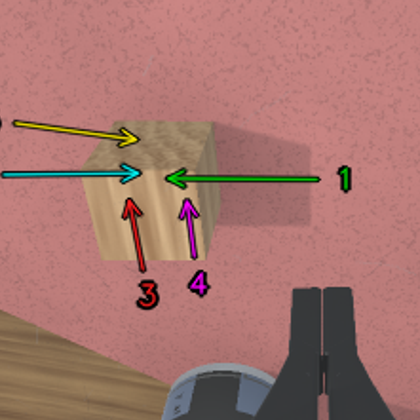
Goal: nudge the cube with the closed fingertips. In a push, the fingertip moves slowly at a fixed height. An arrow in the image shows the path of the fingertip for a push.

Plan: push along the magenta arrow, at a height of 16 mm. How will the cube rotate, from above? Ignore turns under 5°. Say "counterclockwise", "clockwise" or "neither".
counterclockwise
